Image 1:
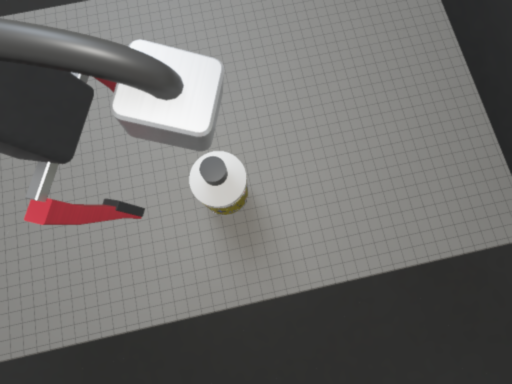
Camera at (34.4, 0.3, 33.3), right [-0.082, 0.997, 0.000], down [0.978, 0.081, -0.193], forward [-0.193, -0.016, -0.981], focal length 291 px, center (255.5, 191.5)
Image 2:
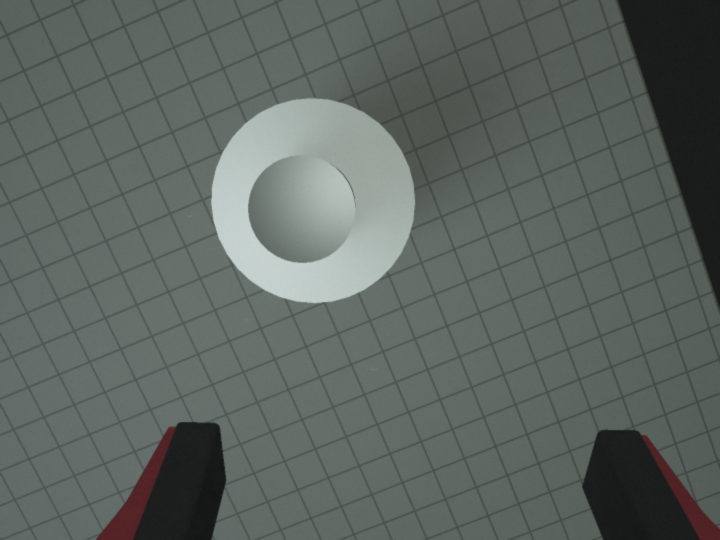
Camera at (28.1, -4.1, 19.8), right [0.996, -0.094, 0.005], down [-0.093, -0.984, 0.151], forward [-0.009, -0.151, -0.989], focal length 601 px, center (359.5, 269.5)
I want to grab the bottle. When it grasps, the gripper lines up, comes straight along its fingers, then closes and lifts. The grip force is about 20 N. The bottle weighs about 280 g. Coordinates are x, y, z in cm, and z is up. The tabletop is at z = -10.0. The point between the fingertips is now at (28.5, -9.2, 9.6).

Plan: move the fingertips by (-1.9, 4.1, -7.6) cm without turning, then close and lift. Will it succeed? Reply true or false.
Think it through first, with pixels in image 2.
Open fingertips: (196, 211) and (420, 216)
Their height above the table: 12.0 cm
Way in: clear.
The fingers overlap it by 2.3 cm from their tips.
Width at the pads: 2.7 cm
Once gripped, the pads press on it head-on.
Weight: about 280 g
Center of mass: (320, 198)
The pads can hold that.
Answer: true

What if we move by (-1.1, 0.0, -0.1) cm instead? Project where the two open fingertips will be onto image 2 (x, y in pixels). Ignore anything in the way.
(165, 455) and (526, 462)

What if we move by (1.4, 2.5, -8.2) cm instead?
(316, 252) and (529, 256)
